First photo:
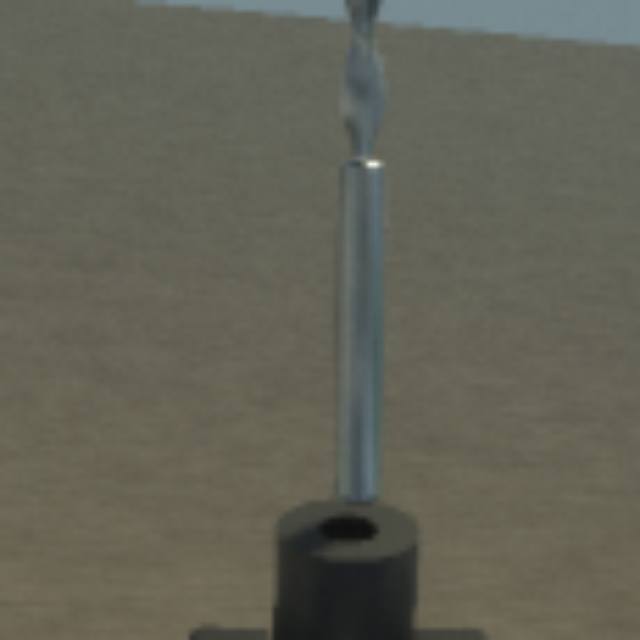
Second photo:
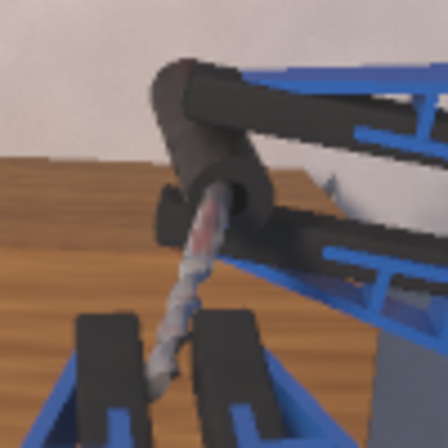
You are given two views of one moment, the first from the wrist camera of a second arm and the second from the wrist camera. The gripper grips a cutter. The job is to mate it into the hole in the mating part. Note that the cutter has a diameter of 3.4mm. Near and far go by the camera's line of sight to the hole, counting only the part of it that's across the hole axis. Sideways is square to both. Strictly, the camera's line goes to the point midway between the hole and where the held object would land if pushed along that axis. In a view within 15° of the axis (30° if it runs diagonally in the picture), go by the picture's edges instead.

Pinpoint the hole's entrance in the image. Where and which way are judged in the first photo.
x=348, y=528
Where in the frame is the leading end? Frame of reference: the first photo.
x=358, y=499
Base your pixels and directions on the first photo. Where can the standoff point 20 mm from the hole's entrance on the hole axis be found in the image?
x=359, y=265
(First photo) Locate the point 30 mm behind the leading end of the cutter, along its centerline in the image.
x=362, y=83
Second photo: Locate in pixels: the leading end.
x=219, y=195
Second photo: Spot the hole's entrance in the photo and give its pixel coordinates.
x=231, y=199
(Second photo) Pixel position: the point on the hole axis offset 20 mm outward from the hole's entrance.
x=258, y=264
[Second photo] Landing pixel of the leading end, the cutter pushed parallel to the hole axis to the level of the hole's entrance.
x=217, y=190
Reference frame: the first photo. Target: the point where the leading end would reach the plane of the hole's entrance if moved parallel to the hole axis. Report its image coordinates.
x=357, y=517
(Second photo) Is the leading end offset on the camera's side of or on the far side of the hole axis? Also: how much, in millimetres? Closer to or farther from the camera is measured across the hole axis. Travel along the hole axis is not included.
camera's side, 1.7 mm
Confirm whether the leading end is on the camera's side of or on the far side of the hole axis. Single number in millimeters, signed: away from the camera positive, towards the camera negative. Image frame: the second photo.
-1.7
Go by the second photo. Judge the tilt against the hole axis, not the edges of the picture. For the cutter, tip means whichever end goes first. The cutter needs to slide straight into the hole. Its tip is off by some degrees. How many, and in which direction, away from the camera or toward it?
7 degrees, away from the camera.
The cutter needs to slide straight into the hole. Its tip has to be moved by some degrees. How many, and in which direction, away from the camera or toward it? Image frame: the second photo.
7 degrees, toward the camera.
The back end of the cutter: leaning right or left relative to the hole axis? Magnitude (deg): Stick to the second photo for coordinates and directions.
left, 12°
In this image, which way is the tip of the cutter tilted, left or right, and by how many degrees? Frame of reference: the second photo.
Right, 12 degrees
